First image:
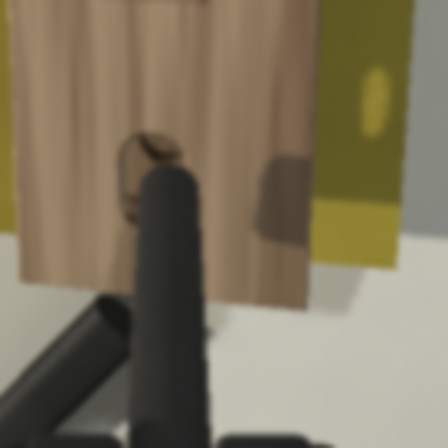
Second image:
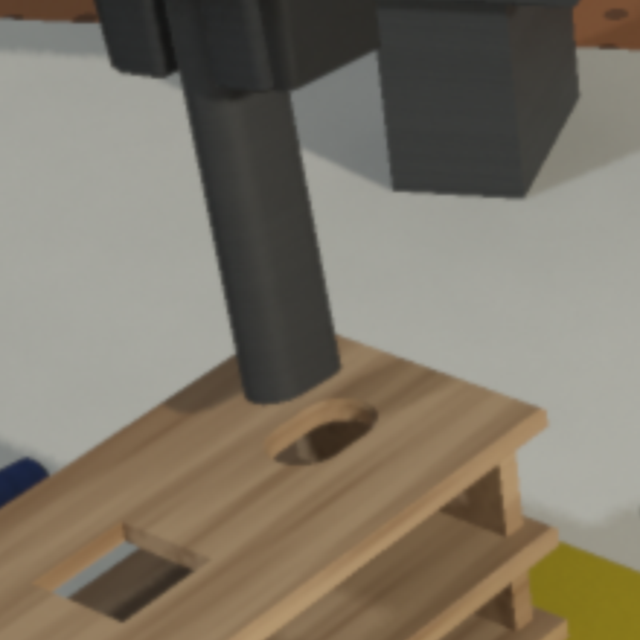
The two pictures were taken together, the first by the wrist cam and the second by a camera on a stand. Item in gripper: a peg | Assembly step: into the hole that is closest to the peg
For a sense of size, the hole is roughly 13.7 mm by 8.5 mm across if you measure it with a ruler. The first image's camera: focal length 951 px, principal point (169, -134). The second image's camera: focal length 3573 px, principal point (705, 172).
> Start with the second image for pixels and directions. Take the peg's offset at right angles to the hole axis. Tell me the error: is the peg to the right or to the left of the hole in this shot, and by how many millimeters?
To the left, 2.4 millimeters

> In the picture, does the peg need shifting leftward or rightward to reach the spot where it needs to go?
It needs shifting rightward.

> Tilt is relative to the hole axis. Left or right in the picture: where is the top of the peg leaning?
Left

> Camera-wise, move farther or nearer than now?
Nearer

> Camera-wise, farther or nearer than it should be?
Farther

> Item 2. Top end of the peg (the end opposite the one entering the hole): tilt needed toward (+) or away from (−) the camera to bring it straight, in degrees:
8°
